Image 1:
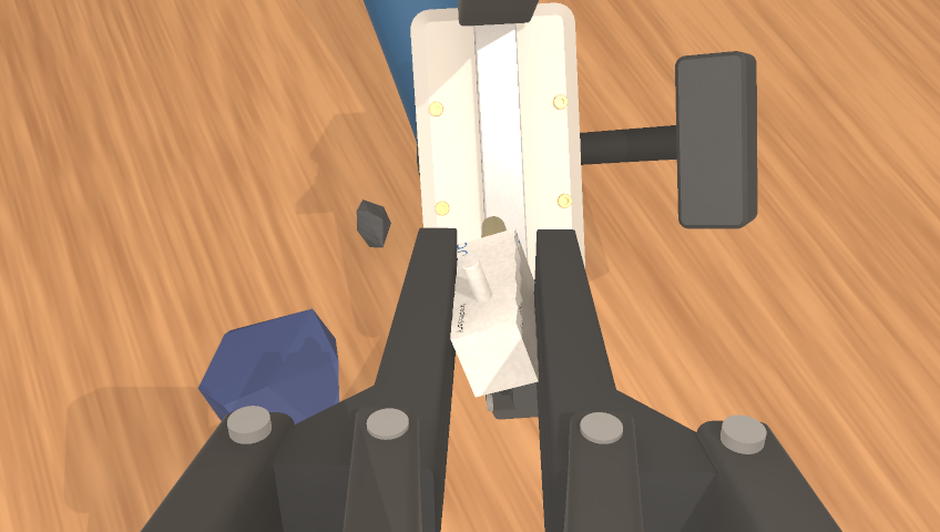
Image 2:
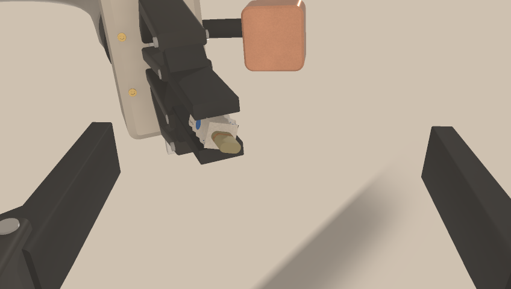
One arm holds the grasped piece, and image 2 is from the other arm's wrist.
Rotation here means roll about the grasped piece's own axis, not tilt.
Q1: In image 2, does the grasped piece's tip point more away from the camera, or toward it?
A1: Toward
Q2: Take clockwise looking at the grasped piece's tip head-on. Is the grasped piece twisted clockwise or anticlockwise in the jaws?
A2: Clockwise
